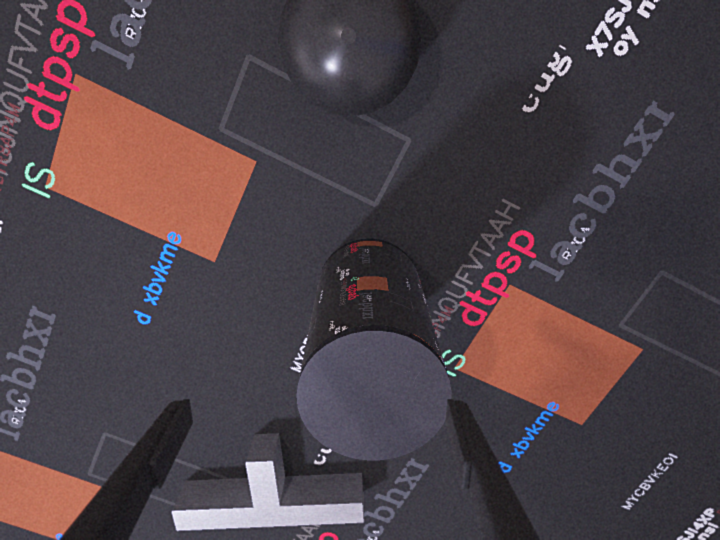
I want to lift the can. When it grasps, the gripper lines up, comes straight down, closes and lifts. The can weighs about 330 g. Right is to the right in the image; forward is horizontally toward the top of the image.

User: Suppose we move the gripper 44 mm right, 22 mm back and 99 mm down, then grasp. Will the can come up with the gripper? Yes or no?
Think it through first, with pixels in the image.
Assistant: Open fingertips: [365, 313] and [504, 313]
Their height above the table: 97 mm
Way in: a finger hits the can at [362, 347].
Answer: No

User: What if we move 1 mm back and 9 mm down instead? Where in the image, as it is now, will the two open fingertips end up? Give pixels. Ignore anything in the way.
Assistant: [201, 392] and [438, 392]
